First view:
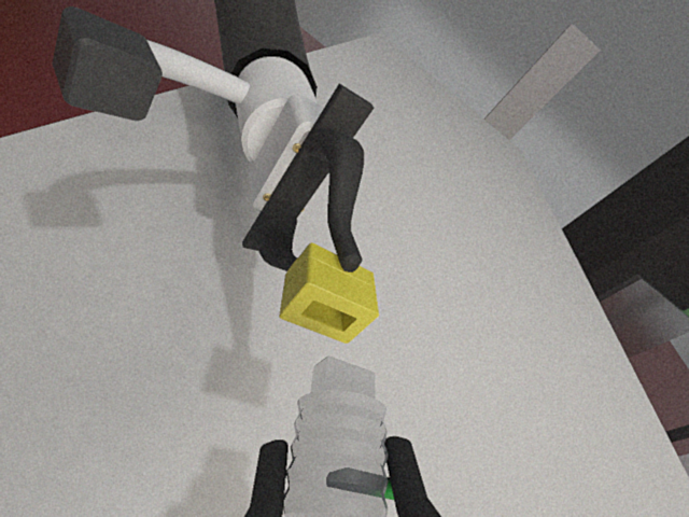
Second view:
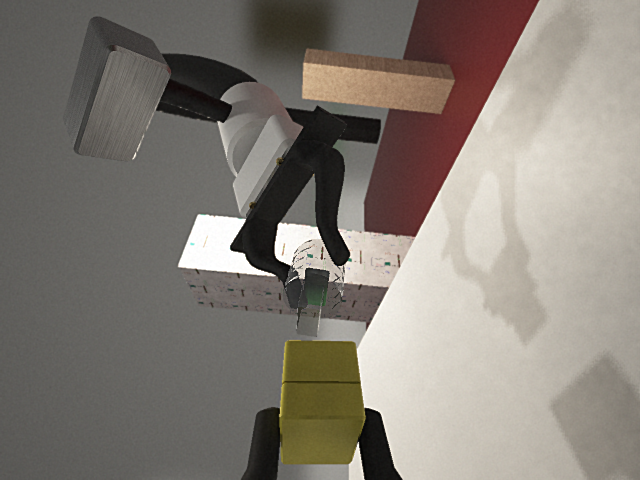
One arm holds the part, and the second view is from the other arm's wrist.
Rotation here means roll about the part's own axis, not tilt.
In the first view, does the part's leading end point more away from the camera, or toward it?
away
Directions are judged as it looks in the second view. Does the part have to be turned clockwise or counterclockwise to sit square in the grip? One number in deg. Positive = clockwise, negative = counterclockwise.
29
